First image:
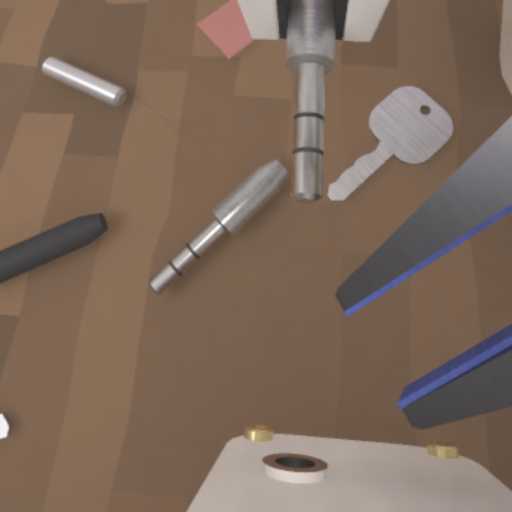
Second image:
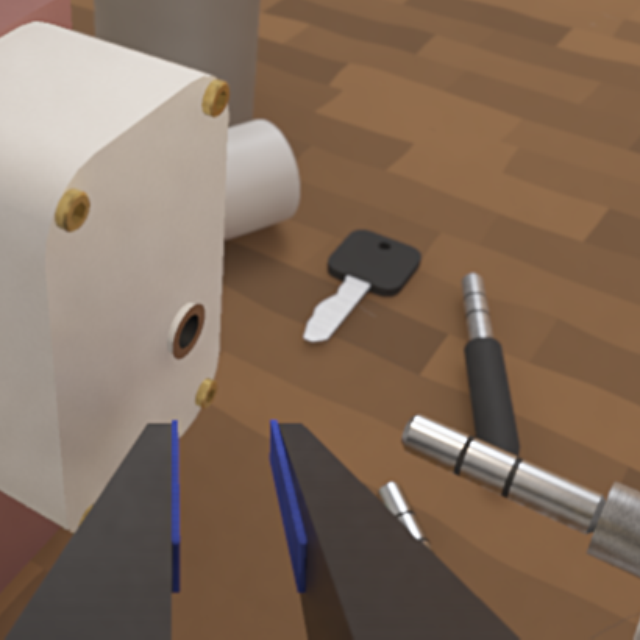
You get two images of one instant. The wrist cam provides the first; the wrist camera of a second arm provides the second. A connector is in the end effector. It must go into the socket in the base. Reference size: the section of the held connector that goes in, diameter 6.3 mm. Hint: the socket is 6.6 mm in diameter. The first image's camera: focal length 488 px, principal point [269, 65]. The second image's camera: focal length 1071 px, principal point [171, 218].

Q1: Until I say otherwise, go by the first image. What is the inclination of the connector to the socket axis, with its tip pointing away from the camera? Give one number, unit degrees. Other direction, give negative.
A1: 0
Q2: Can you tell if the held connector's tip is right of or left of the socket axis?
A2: Right
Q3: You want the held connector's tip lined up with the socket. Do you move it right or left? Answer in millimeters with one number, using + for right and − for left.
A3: -0.8
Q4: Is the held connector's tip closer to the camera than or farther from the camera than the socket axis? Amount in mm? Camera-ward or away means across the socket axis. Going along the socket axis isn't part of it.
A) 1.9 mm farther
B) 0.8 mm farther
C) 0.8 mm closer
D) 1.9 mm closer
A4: C
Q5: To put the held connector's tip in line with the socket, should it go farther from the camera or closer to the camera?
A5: Farther
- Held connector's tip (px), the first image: [306, 200]
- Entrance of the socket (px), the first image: [295, 462]
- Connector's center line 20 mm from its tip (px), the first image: [309, 106]
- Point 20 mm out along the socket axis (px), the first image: [299, 322]
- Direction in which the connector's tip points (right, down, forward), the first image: [-0.06, 0.89, -0.45]
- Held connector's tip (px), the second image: [407, 430]
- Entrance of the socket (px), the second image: [188, 331]
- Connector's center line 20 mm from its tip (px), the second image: [532, 486]
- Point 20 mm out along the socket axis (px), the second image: [289, 376]
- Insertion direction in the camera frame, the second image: [-0.83, -0.33, 0.45]
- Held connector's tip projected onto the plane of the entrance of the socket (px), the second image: [186, 330]
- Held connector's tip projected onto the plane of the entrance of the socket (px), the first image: [299, 464]
